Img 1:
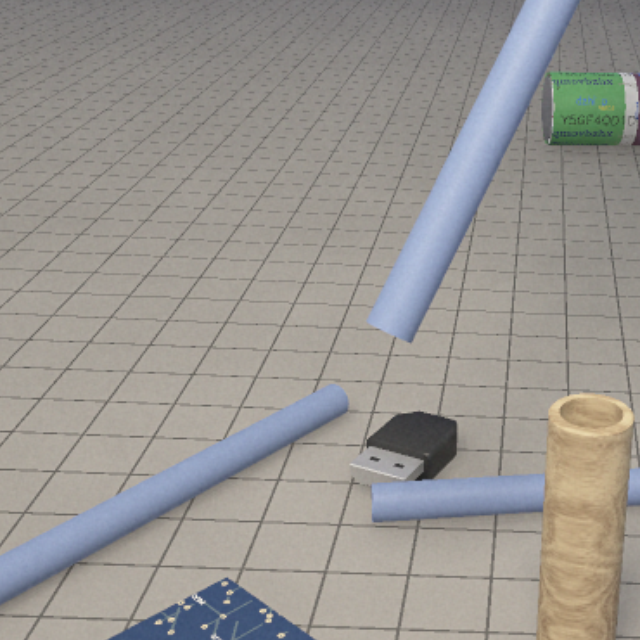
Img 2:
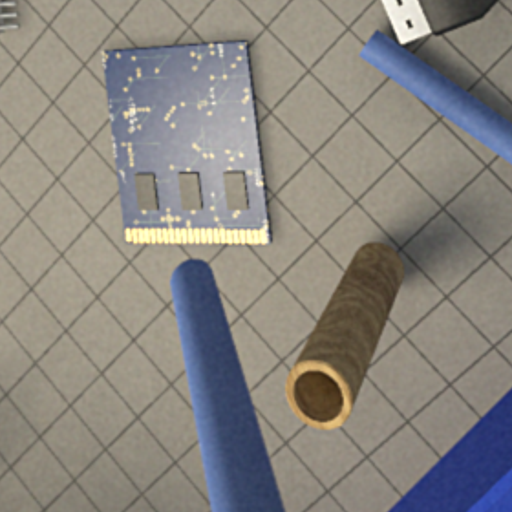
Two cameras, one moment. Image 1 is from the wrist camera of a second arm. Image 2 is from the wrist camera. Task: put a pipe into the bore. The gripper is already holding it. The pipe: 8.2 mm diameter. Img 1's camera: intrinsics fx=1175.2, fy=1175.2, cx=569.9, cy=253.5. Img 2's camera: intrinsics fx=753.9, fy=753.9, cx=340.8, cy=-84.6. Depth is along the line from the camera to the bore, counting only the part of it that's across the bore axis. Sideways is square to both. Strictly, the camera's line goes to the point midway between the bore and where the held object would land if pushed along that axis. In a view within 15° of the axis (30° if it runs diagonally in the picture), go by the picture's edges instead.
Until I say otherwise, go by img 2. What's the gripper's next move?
Swing the pipe's tail end 27° to the left and 21° away from the viewer, pivoting on its tip. Shift the pipe 32.5 mm to the right and 10.5 mm away from the viewer. Then guide it straight in.
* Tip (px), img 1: (388, 332)
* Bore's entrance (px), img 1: (591, 412)
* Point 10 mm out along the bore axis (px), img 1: (595, 357)
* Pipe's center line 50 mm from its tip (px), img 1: (521, 63)
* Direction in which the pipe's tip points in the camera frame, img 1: [-0.43, 0.90, -0.09]
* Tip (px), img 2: (192, 279)
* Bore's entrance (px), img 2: (318, 396)
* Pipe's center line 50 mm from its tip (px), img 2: (236, 464)
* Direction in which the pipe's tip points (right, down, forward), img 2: [-0.30, -0.02, 0.95]
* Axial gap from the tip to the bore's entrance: 10.9 mm
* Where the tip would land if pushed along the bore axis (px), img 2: (216, 253)
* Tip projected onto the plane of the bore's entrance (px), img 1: (388, 391)

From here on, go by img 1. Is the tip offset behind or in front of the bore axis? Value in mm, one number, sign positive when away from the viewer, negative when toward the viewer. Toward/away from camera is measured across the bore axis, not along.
5.6

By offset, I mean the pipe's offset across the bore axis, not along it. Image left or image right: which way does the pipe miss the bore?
Image left

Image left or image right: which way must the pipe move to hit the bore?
Image right
